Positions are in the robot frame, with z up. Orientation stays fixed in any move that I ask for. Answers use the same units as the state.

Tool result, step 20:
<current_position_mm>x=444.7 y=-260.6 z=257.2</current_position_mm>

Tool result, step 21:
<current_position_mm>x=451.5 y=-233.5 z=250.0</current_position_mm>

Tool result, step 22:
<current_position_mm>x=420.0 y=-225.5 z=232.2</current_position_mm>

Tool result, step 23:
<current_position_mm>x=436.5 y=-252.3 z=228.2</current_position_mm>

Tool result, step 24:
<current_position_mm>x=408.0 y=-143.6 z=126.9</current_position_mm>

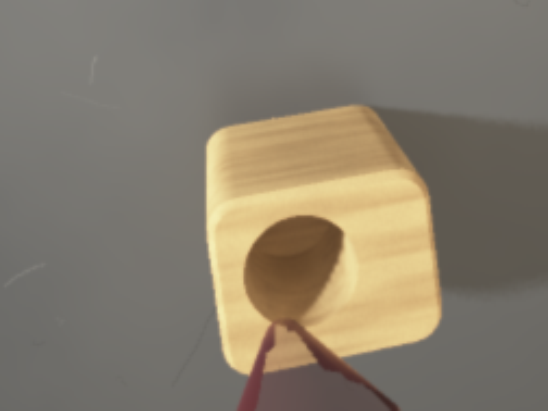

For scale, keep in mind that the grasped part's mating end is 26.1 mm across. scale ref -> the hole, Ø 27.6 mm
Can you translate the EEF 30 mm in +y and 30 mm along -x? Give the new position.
x=378.0 y=-113.6 z=126.9

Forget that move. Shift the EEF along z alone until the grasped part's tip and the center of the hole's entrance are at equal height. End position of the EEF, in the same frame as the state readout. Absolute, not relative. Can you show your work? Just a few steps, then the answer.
Now at x=408.0 y=-143.6 z=126.9
Move by x=0.0 y=0.0 z=-42.9
x: 408.0 + 0.0 = 408.0
y: -143.6 + 0.0 = -143.6
z: 126.9 - 42.9 = 84.0
Answer: x=408.0 y=-143.6 z=84.0
